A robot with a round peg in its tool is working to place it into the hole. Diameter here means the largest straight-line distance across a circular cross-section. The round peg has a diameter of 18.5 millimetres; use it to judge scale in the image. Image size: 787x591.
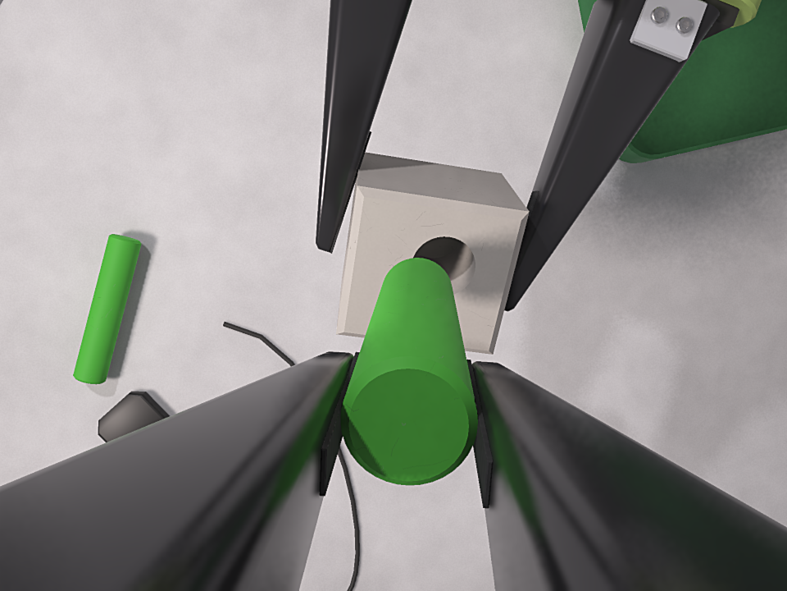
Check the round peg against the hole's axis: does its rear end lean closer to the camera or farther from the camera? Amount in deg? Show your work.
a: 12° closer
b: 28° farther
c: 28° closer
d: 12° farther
If it were straight, the round peg would be seen about 24° from end-on
It's seen about 12° from end-on
Its rear end leans 24 - 12 = 12° closer to the camera, so its tip points farther from the camera
Answer: a
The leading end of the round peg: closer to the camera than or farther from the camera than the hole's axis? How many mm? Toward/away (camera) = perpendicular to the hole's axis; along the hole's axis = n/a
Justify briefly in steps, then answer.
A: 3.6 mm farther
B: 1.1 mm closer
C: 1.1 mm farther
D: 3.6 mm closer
Tip at (417,292), hole at (443,267)
Gap along the axis ≈ 21.7 mm
Pushed straight in, it lands at (412,261)
Its miss has a component of 11.5 px closer to the camera
Scale that way ≈ 3.18 px/mm
Offset = 11.5 / 3.18 = 3.6 mm
Answer: D
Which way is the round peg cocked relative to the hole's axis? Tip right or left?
right
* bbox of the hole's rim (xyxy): [411, 236, 475, 296]
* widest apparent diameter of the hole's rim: 65 px
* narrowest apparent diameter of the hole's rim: 59 px
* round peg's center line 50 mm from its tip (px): (413,345)
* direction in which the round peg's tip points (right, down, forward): [0.05, -0.21, 0.98]
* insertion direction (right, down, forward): [-0.03, -0.41, 0.91]
